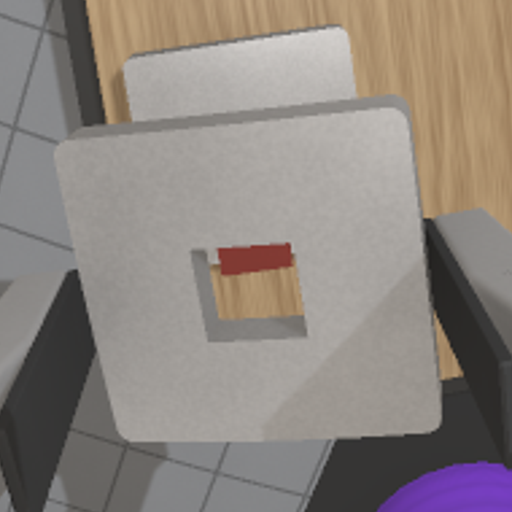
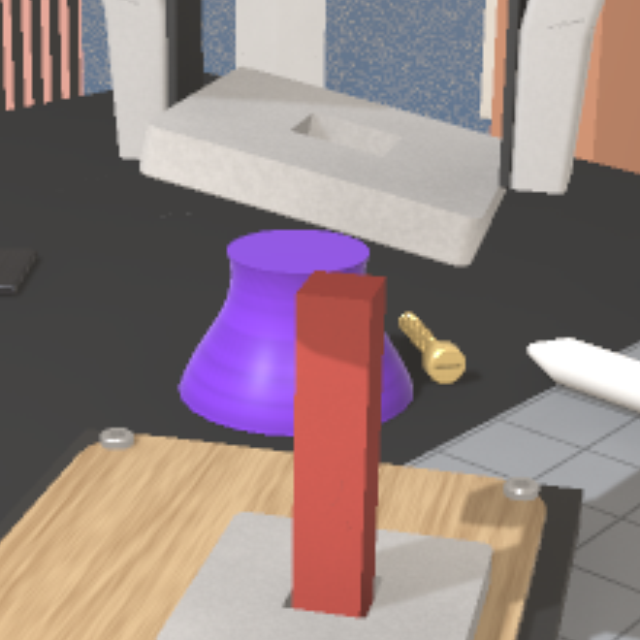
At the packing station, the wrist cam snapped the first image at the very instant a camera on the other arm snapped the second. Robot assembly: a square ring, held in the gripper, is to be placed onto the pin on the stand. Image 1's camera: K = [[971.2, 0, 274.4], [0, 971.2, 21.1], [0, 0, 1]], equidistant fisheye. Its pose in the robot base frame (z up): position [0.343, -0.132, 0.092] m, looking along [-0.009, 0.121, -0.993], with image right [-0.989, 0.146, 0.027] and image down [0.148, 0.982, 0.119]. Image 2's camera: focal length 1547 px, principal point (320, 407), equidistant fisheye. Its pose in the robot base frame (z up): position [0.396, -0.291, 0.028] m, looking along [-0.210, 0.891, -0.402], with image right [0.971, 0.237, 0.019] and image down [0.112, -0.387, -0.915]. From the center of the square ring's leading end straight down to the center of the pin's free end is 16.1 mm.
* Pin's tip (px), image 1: (252, 238)
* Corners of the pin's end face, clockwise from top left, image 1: (210, 209), (282, 199), (293, 266), (221, 276)
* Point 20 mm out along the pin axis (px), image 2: (345, 151)
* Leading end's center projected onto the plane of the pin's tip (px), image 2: (334, 285)
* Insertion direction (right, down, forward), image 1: [-0.03, -0.12, 0.99]
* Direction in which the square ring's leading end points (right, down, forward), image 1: [0.17, -0.16, 0.97]
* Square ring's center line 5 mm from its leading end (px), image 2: (344, 145)
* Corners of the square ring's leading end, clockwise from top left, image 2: (133, 173), (232, 106), (509, 185), (467, 270)
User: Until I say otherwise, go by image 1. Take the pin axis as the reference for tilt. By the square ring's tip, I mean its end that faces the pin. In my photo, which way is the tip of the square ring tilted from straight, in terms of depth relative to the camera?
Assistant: Toward the camera
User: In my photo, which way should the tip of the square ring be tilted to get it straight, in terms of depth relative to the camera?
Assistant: Away from the camera
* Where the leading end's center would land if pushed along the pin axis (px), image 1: (257, 233)
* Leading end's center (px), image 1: (259, 273)
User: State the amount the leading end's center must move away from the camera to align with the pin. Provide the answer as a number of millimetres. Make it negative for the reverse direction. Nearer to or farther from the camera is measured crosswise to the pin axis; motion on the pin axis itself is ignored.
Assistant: 0.8
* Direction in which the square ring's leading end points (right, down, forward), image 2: [-0.22, 0.88, 0.42]
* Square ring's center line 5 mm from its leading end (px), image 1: (251, 288)
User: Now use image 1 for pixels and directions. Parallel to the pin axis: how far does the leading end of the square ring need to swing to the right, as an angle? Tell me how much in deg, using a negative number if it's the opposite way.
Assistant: -11.5
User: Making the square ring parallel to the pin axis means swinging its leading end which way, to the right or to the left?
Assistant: Left
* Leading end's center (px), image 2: (336, 178)
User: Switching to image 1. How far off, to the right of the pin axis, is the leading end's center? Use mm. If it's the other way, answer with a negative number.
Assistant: 0.9
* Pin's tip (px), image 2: (341, 285)
